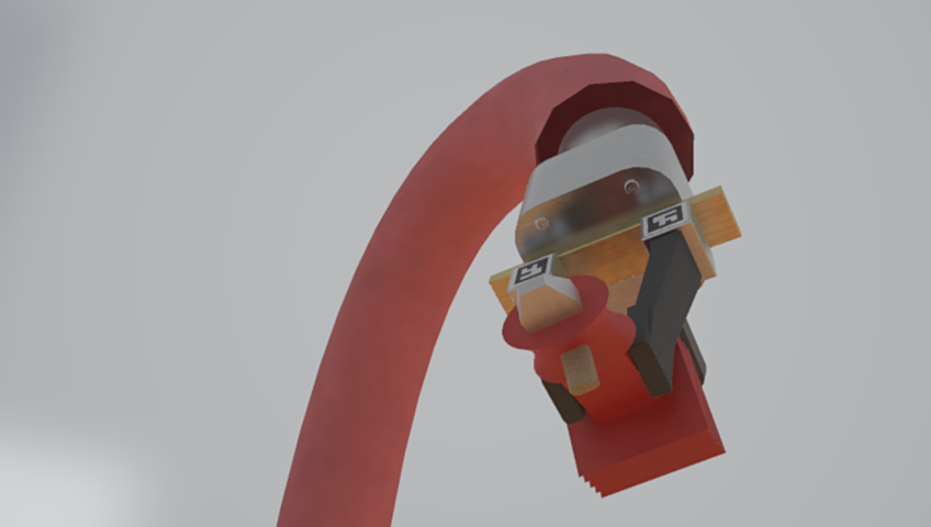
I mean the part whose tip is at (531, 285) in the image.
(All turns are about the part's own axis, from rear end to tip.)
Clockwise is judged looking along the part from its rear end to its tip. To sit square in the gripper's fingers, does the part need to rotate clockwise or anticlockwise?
anticlockwise
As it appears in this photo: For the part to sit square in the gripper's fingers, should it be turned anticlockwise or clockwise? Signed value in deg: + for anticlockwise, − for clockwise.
-5
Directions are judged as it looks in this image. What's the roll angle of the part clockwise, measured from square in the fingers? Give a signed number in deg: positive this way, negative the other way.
-5
